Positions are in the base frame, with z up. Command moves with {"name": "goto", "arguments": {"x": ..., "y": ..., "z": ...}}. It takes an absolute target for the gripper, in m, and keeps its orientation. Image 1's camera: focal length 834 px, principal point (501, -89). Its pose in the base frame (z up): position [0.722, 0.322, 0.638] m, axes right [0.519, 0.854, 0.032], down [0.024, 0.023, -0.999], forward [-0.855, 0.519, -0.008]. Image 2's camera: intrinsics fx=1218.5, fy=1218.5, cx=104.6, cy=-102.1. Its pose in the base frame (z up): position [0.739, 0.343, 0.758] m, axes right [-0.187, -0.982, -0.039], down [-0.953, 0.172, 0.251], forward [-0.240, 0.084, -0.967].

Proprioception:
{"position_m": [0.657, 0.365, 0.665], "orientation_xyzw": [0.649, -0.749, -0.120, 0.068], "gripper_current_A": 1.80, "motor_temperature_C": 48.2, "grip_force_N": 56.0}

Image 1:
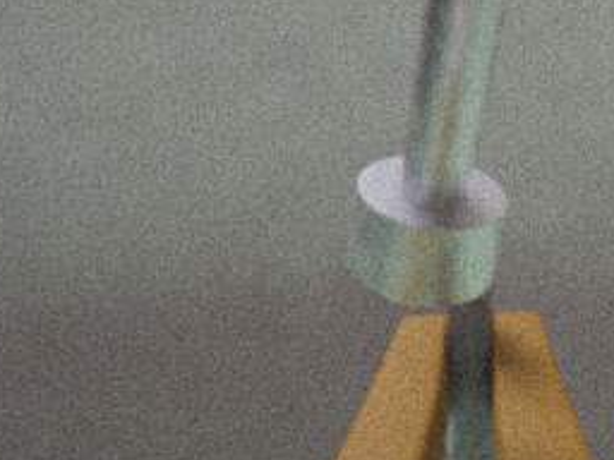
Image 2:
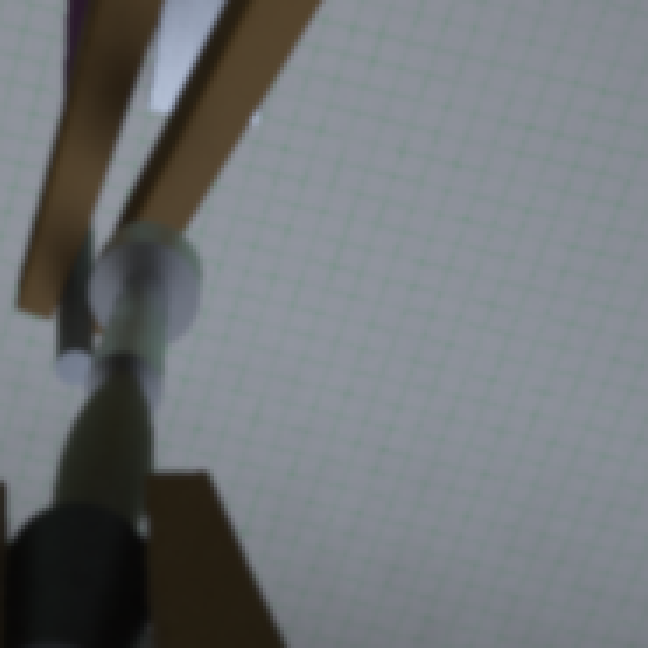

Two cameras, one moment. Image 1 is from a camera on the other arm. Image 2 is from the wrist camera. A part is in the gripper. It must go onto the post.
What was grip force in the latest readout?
56.0 N
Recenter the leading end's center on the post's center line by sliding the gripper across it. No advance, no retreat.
{"name": "goto", "arguments": {"x": 0.641, "y": 0.379, "z": 0.665}}
